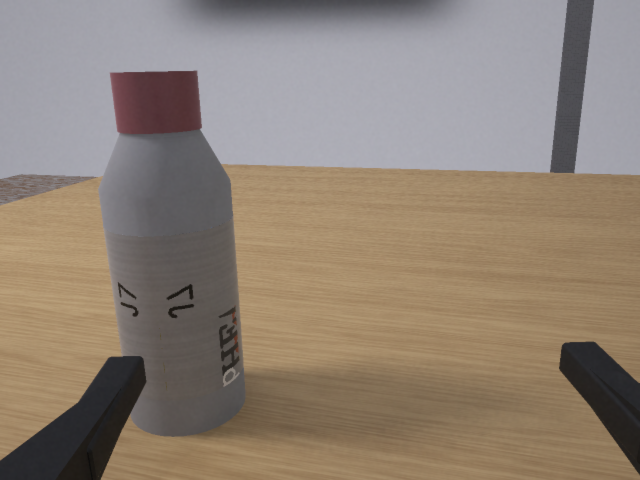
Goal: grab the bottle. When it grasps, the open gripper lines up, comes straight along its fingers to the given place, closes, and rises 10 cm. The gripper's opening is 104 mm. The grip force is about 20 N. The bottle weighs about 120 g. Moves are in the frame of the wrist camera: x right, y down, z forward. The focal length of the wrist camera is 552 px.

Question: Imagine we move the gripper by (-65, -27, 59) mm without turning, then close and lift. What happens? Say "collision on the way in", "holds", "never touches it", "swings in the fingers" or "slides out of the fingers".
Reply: holds
